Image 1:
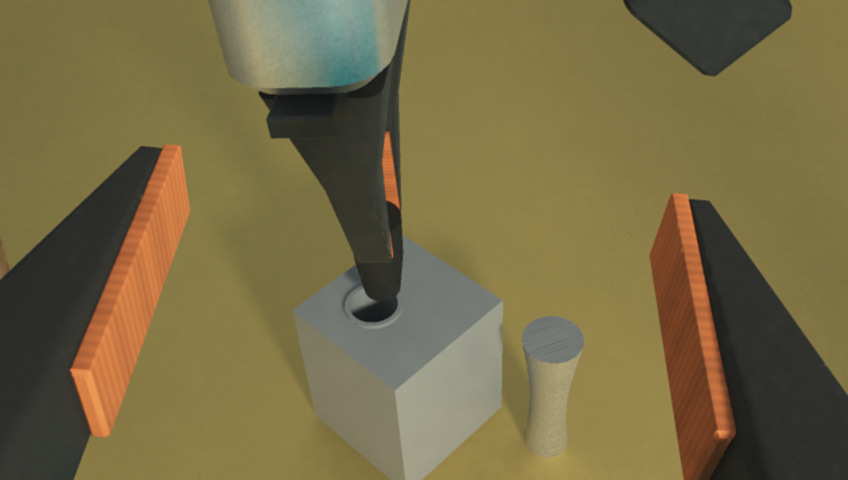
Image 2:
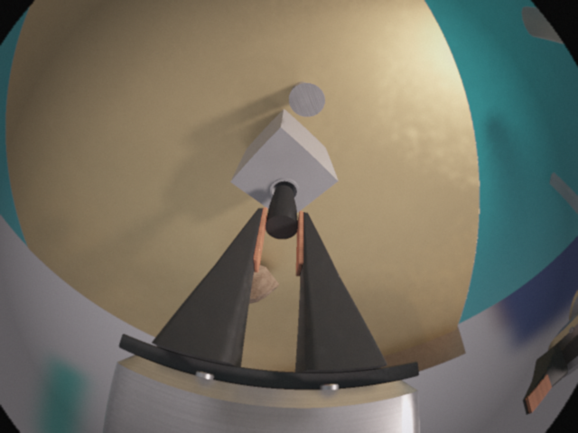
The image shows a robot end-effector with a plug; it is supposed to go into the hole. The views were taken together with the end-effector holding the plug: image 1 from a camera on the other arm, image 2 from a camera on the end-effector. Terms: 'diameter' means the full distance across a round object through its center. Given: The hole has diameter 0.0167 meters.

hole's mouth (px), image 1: (373, 304)
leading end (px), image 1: (382, 287)
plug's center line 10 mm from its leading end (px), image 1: (380, 266)
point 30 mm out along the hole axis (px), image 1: (365, 240)
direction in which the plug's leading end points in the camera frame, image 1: [0.05, 0.72, 0.69]
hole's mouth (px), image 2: (284, 191)
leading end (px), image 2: (283, 193)
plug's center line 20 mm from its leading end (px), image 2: (282, 213)
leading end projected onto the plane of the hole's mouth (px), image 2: (283, 187)
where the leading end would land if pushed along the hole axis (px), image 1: (384, 303)
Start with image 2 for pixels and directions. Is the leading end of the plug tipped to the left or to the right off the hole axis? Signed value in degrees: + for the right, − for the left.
0
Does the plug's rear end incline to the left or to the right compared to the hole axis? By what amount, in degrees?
0°
